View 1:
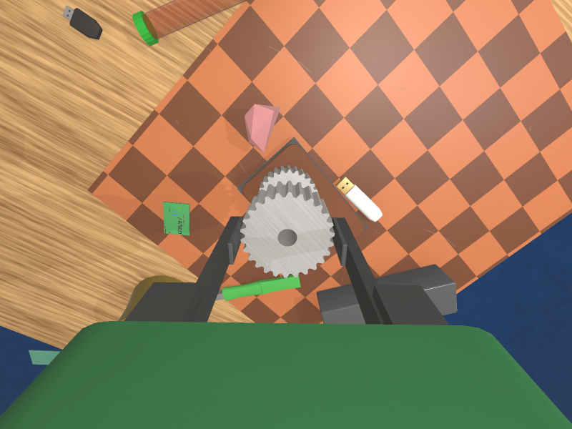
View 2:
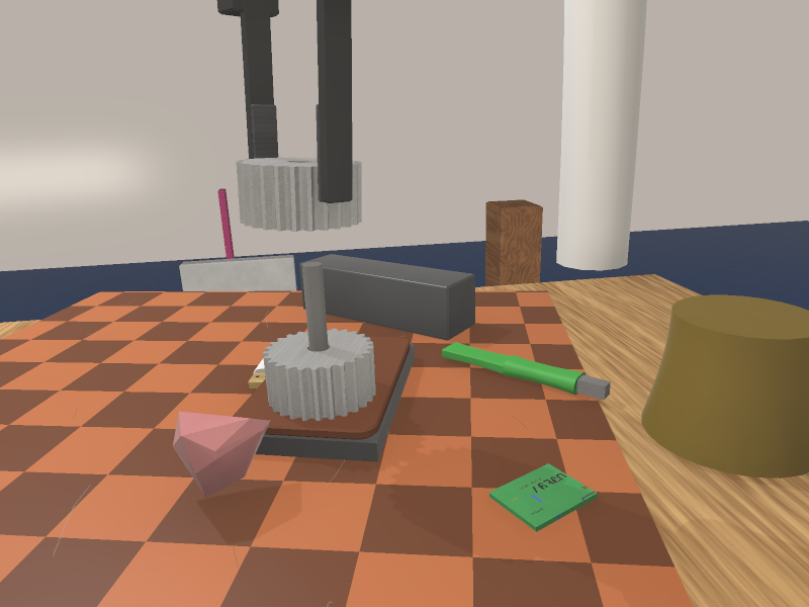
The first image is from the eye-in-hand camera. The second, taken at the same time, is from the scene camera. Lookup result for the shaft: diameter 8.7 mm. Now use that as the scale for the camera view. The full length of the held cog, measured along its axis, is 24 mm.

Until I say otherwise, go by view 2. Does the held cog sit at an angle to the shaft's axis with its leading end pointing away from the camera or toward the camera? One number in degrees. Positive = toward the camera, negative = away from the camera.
-1
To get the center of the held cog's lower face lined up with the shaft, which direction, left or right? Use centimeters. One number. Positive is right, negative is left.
0.27
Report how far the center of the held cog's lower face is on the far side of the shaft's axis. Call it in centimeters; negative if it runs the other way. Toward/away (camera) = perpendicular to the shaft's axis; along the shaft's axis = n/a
-0.43
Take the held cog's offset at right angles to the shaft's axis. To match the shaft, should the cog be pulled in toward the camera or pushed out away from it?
Pushed out
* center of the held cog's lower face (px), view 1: [287, 220]
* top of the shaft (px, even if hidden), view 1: [290, 216]
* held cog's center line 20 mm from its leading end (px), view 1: [287, 234]
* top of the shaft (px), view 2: [312, 264]
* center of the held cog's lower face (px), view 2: [301, 220]
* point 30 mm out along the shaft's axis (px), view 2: [306, 195]
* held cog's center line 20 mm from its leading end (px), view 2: [300, 171]
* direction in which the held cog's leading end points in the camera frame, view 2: [-0.02, 0.95, 0.31]
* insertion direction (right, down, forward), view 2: [0.03, 0.95, 0.30]
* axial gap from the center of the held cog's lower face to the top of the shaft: 2.02 cm
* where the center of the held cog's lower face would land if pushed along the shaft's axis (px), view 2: [305, 267]
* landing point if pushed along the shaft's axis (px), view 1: [286, 210]
